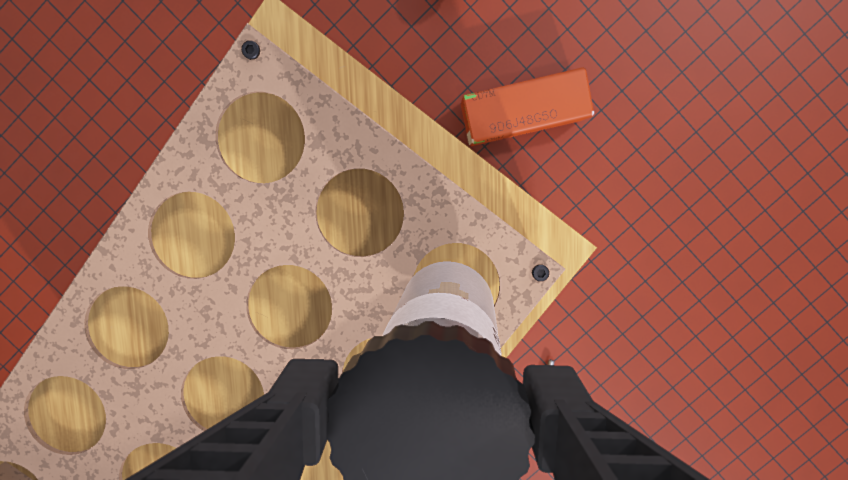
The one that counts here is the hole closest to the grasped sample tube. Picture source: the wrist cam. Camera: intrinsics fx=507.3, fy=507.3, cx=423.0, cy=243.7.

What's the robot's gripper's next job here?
Swing the grasped sample tube's rear end 4° right and 3° toward the top of the picture, pivoting on its tip. Shift the grasped sample tube 3 mm right and 3 mm toward the top of the picture. Then slide it straight in.
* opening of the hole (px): (456, 286)
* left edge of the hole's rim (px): (412, 286)
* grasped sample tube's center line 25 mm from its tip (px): (442, 336)
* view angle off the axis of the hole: 12°
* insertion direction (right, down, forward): [0.02, -0.13, 0.99]
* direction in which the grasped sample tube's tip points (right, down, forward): [0.09, -0.18, 0.98]
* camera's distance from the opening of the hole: 15.4 cm
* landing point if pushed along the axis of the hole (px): (446, 295)
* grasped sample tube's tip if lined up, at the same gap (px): (457, 295)
